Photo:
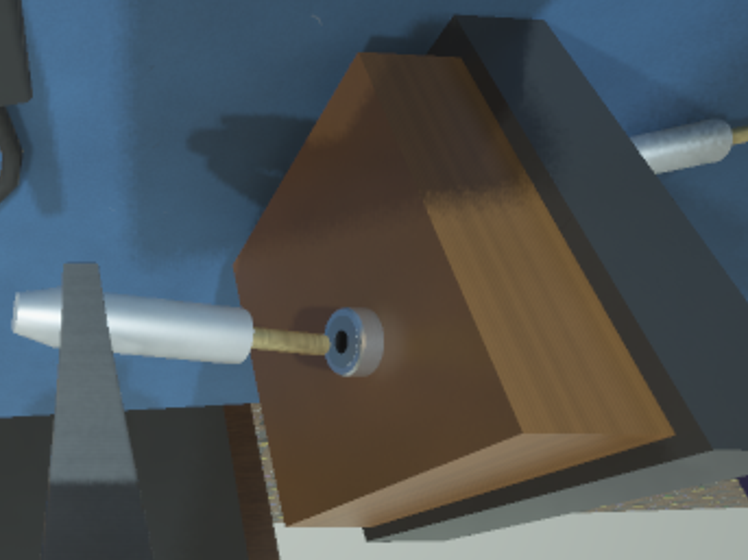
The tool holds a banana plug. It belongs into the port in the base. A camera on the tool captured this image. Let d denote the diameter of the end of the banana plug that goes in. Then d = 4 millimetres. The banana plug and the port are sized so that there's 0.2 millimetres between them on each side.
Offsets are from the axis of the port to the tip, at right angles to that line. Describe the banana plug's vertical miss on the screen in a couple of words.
Too far down

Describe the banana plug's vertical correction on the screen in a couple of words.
Move it up

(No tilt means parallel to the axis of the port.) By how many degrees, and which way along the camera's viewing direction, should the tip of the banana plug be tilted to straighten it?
7.7° toward the camera

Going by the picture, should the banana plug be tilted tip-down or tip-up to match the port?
tip-up

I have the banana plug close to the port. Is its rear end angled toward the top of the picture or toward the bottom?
Top
